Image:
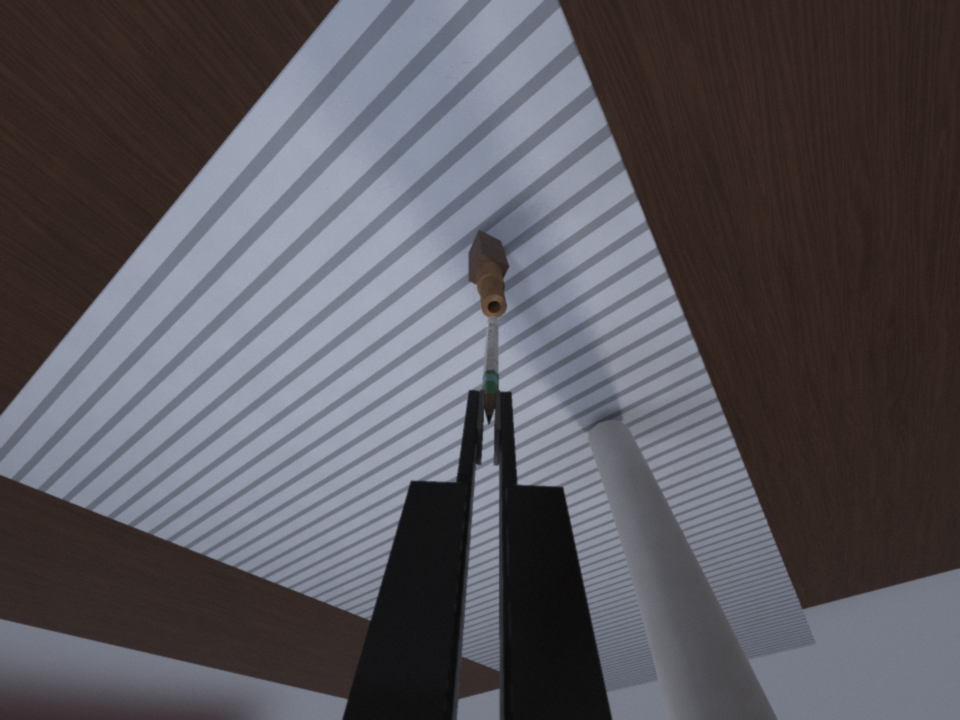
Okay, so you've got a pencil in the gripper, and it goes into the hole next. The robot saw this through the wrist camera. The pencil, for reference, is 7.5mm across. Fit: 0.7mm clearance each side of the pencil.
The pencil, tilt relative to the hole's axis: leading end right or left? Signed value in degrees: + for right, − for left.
4
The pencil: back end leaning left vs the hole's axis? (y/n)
Yes
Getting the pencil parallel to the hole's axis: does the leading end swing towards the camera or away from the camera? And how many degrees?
Towards, 5 degrees
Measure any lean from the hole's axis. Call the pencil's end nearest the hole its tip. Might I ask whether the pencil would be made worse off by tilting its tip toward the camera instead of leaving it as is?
No
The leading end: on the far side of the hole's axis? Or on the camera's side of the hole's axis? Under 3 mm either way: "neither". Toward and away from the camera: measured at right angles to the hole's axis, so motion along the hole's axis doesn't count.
Far side
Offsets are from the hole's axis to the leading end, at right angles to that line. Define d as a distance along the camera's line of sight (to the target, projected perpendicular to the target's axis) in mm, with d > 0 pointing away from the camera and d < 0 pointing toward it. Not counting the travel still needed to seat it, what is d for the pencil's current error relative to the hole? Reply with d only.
4.1
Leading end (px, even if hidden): (492, 320)
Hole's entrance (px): (494, 307)
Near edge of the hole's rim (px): (493, 300)
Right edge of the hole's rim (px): (500, 305)
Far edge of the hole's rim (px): (495, 313)
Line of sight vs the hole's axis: 24 degrees
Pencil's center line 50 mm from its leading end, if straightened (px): (498, 362)
